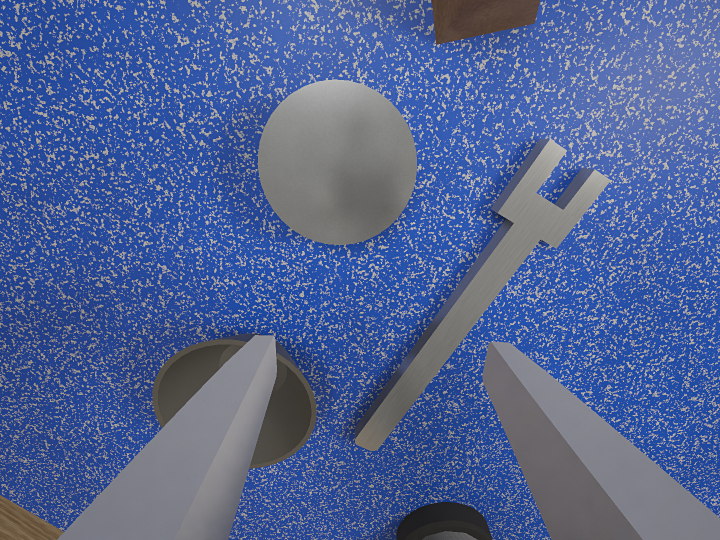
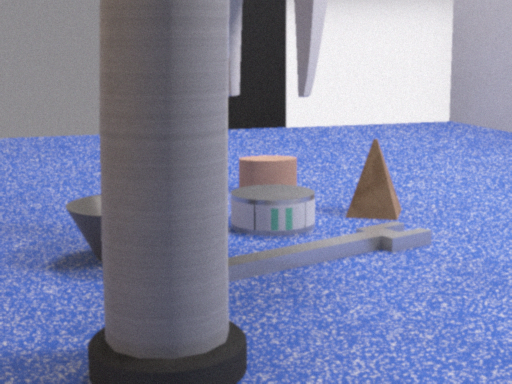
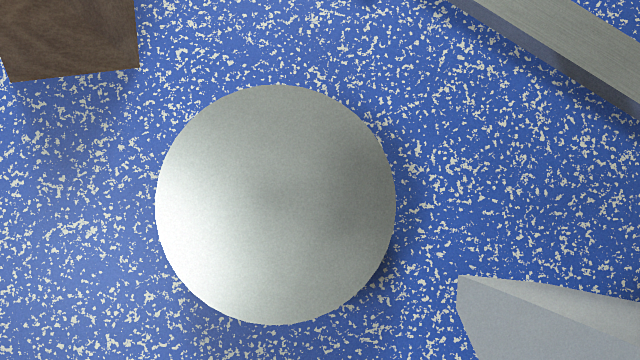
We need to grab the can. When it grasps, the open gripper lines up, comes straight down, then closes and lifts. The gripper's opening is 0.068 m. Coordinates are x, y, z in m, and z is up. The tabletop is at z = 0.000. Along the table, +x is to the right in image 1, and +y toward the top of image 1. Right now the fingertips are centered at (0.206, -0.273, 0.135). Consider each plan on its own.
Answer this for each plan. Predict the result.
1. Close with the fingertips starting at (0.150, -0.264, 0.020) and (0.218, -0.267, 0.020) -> It slips out as the fingers close.
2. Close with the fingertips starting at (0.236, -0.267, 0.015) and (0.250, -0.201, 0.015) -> The fingers miss it, and close on air.
